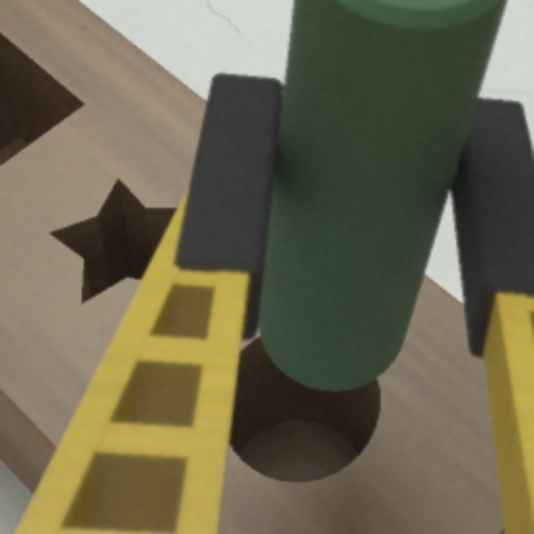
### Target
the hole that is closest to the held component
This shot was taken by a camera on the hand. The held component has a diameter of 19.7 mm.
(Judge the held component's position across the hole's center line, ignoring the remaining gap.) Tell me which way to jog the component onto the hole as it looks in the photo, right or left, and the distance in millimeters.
Left, 3.8 millimeters
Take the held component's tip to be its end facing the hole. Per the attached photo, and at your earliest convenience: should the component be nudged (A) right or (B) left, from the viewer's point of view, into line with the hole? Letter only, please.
B
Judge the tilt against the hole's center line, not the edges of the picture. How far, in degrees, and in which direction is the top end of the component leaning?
4° to the right
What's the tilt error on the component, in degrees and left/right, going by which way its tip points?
4° left
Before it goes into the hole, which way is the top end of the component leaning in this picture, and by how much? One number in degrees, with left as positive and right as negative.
-4°
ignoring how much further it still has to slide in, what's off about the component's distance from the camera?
it's too close
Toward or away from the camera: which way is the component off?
Toward the camera
